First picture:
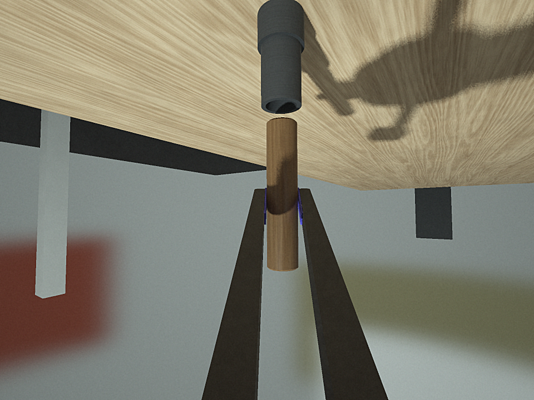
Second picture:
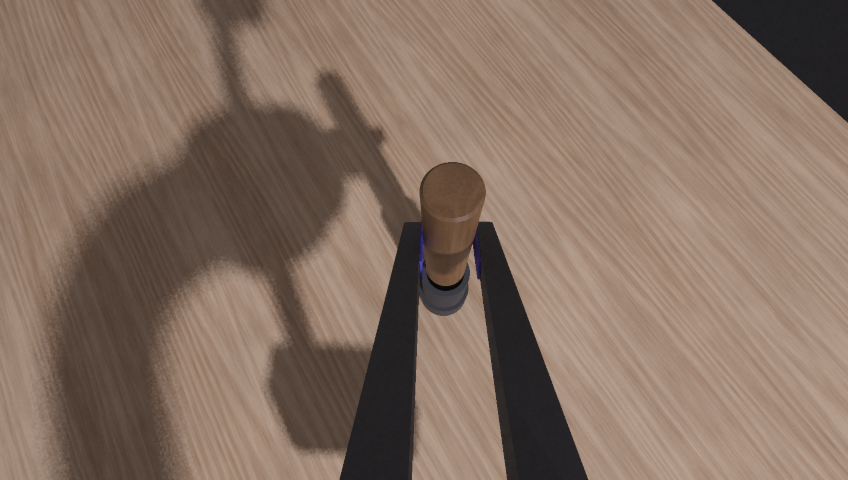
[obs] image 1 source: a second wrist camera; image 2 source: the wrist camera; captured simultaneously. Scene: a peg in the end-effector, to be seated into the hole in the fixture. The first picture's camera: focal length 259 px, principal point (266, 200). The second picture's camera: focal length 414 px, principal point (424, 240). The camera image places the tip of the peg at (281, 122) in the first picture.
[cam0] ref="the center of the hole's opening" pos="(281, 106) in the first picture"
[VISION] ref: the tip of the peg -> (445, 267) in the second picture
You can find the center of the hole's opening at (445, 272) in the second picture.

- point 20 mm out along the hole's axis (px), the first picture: (281, 140)
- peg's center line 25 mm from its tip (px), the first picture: (281, 165)
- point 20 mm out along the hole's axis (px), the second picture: (446, 261)
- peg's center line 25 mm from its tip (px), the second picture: (446, 251)
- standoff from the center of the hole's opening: 9.3 mm
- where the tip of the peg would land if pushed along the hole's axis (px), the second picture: (445, 271)
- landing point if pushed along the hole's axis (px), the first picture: (281, 106)
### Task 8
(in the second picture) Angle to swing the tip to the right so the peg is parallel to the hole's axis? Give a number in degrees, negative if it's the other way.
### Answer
0
